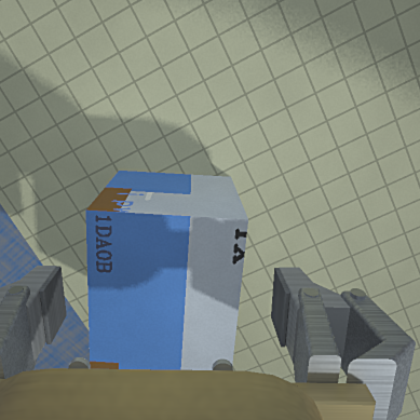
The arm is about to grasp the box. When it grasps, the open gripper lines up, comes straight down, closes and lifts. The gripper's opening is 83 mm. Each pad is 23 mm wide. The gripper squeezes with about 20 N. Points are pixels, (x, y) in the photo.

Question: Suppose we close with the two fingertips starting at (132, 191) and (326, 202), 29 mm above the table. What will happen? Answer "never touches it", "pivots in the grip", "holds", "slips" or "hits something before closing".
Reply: hits something before closing
